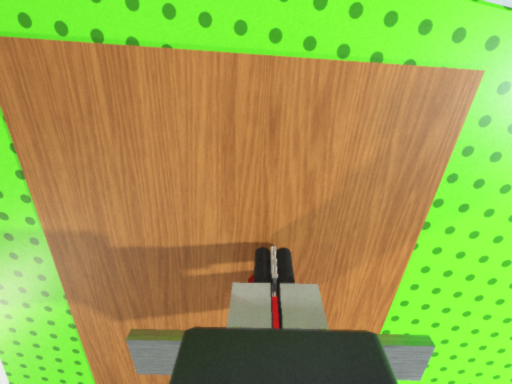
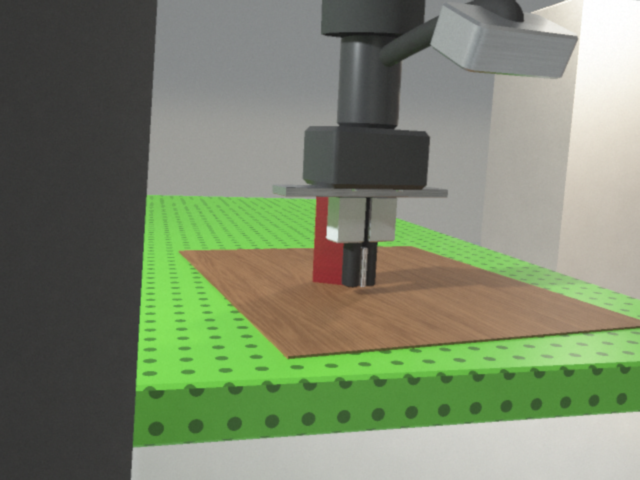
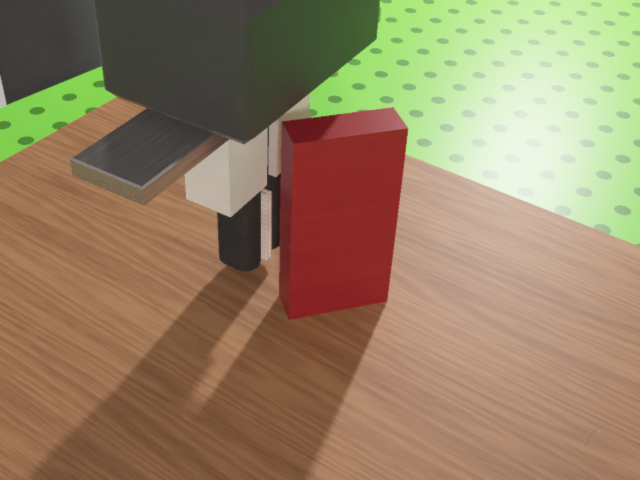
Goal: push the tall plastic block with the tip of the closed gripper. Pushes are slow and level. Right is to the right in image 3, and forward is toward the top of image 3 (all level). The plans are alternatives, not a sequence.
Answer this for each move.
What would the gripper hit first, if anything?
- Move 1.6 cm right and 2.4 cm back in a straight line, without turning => The tall plastic block
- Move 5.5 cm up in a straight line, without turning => Nothing
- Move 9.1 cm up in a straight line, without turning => Nothing
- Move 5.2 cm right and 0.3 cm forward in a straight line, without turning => The tall plastic block
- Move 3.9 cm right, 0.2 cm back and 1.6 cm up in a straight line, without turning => The tall plastic block
